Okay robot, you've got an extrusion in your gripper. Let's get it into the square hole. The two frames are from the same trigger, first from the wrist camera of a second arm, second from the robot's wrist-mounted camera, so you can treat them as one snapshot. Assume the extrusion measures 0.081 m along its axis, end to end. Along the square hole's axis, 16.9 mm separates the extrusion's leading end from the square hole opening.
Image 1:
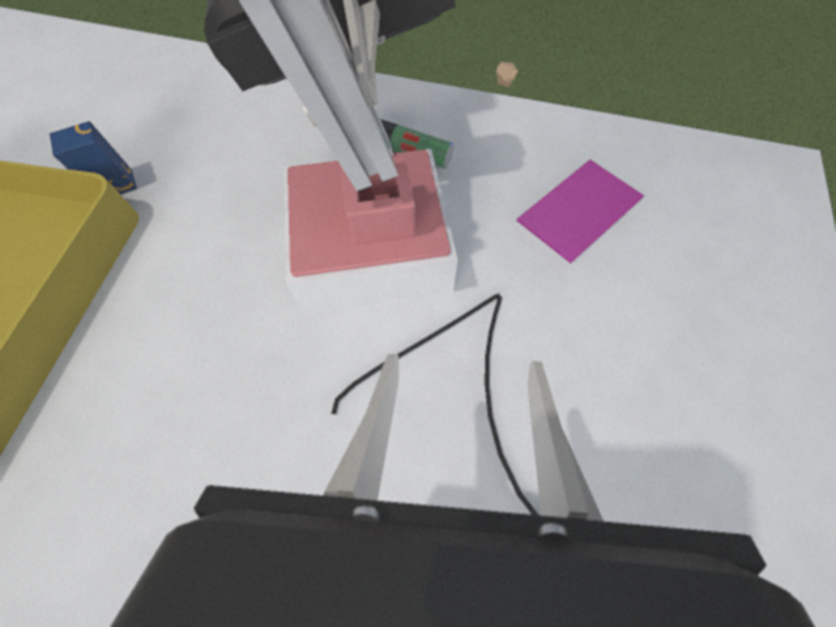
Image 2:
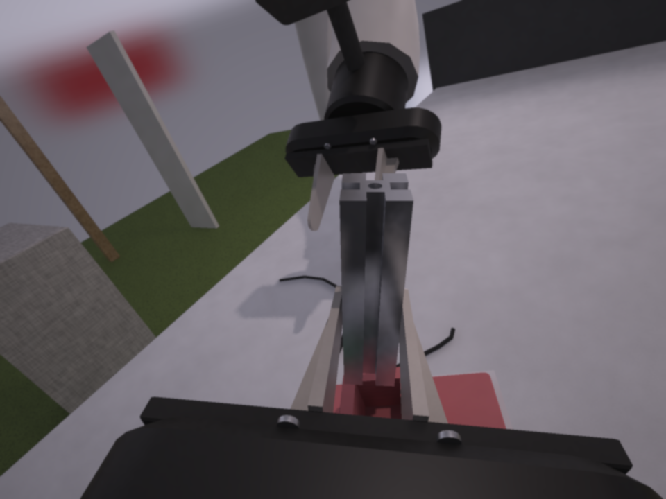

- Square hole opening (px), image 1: [376, 183]
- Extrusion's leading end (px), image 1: [373, 166]
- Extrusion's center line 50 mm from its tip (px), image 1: [321, 65]
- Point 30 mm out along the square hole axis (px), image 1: [369, 133]
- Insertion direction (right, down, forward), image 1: [0.01, 0.43, 0.90]
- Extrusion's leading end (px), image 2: [368, 364]
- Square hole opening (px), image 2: [376, 400]
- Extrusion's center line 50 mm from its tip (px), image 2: [372, 270]
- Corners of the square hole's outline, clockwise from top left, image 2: [355, 381], [399, 378], [402, 422], [351, 425]
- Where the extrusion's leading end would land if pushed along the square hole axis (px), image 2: [377, 388]
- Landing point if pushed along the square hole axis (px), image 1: [377, 192]
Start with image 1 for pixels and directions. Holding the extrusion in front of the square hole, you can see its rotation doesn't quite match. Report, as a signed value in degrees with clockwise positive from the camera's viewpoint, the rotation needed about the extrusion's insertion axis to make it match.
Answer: +3 degrees
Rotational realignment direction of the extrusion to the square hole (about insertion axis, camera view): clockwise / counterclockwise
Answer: clockwise
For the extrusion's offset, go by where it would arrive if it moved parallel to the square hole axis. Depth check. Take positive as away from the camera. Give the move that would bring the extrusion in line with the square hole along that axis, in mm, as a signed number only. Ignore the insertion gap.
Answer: +5.9
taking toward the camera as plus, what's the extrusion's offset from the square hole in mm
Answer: +5.9 mm
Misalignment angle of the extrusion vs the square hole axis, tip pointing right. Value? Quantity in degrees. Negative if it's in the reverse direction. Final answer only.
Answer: 15
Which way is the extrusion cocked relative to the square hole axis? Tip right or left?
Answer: Right
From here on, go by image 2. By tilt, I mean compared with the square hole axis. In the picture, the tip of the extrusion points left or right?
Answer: left
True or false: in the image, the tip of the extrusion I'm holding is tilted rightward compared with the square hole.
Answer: False
